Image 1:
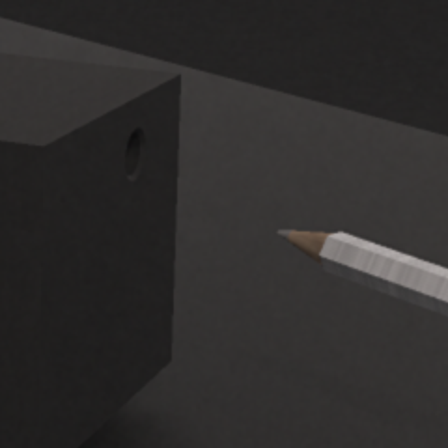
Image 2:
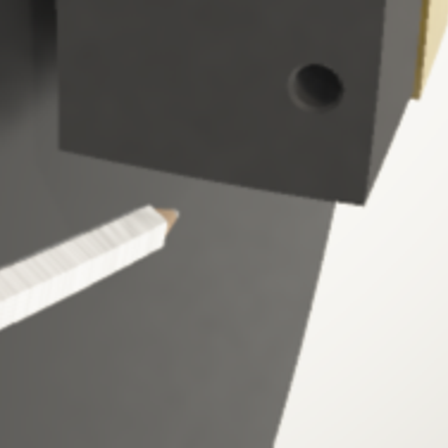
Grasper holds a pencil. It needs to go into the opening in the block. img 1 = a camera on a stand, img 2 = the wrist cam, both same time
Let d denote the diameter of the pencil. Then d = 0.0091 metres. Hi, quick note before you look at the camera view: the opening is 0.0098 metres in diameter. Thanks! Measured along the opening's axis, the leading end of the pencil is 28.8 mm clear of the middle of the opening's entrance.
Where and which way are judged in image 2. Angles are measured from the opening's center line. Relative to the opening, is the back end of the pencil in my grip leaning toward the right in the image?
No
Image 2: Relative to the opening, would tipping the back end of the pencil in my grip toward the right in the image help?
Yes
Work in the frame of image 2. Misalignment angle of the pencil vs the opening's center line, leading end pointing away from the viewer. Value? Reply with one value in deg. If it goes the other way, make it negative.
19
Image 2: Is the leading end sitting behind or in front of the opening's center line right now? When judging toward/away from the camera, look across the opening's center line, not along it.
behind
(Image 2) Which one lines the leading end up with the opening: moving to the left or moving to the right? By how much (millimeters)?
10 mm right
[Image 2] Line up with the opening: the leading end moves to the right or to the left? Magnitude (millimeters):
10 mm right
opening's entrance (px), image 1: (135, 154)
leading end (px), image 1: (278, 232)
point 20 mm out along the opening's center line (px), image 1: (222, 165)
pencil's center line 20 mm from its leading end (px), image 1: (350, 257)
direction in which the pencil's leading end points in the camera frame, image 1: [-0.72, -0.20, 0.66]
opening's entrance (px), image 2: (315, 88)
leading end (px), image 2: (177, 212)
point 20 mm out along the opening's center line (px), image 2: (286, 140)
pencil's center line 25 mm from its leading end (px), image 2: (121, 240)
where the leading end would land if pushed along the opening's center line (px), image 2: (228, 136)
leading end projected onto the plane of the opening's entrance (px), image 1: (157, 214)
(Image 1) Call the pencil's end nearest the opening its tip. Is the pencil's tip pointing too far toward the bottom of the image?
No
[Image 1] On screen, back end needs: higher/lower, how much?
Higher, 9°
